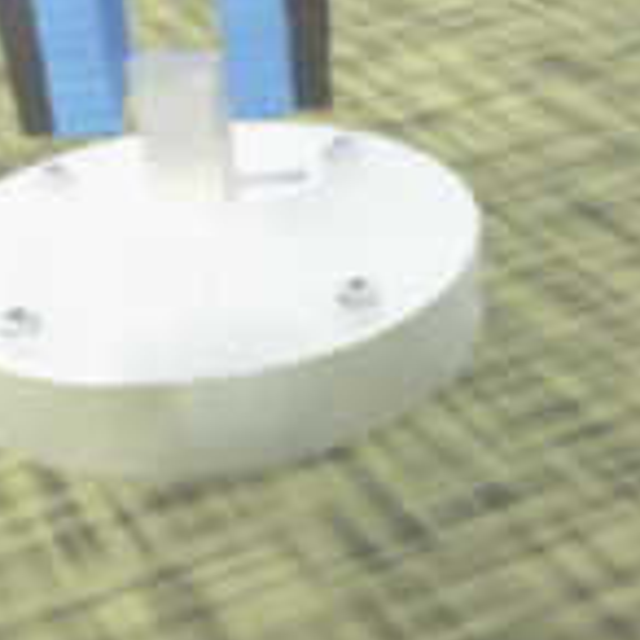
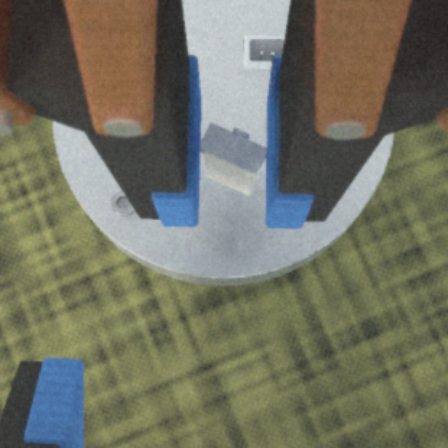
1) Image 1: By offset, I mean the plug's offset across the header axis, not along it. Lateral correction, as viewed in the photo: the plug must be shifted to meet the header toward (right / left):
Right
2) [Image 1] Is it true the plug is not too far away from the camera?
Yes
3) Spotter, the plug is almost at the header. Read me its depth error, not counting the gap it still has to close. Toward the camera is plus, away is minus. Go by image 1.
+32 mm
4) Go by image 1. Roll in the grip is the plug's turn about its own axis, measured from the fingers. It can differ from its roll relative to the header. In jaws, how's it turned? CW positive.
+25°
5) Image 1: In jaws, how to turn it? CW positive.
-25°
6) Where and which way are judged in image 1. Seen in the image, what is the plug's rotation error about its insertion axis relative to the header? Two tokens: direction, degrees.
clockwise 25
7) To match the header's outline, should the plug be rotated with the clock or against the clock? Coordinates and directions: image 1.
against
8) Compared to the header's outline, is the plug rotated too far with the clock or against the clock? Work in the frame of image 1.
with
